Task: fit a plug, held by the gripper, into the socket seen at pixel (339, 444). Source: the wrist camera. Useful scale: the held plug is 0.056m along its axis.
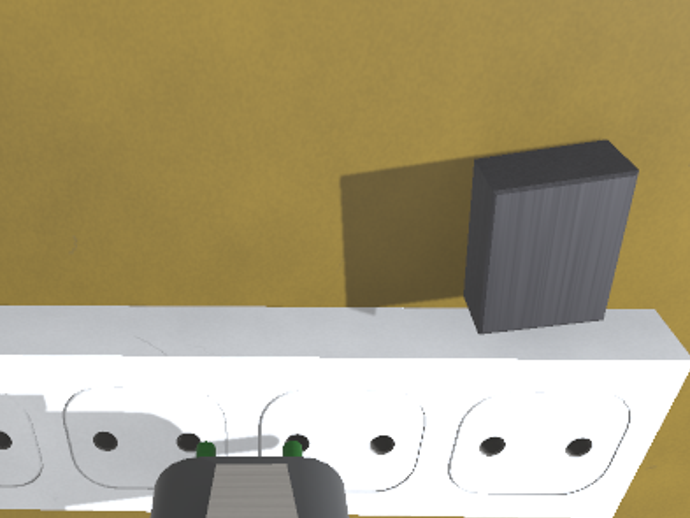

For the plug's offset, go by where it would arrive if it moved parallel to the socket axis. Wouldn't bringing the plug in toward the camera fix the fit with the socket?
No
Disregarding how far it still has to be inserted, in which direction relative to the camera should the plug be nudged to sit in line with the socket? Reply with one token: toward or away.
away
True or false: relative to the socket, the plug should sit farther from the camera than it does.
True
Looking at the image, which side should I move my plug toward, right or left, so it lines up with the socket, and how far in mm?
Right, 20.1 mm
